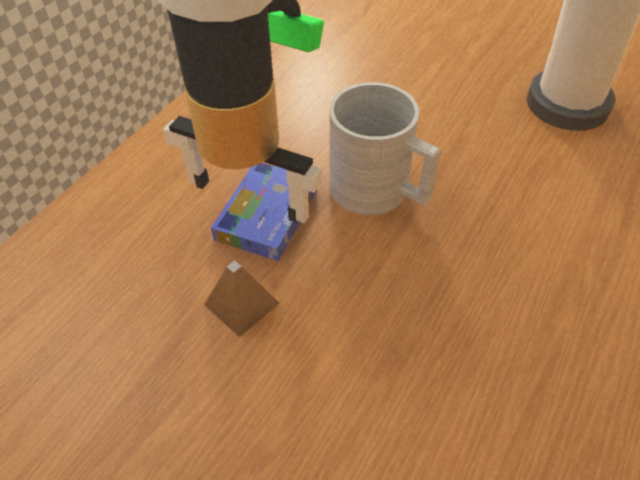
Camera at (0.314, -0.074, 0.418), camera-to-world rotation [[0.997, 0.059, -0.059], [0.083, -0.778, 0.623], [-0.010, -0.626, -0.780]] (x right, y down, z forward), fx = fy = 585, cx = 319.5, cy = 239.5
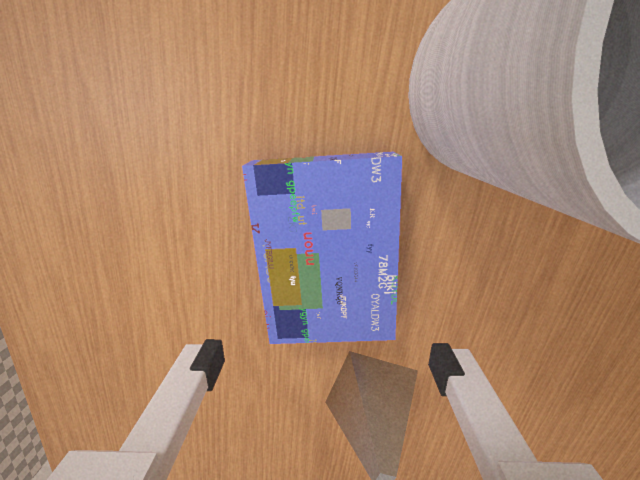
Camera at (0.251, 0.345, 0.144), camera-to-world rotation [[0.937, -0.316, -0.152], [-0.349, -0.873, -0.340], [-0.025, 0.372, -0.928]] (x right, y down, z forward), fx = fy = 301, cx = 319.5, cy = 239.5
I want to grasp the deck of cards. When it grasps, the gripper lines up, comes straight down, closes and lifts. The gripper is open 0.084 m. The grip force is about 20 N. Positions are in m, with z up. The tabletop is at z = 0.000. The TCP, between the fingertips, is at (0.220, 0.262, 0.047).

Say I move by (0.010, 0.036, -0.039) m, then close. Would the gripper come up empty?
No.
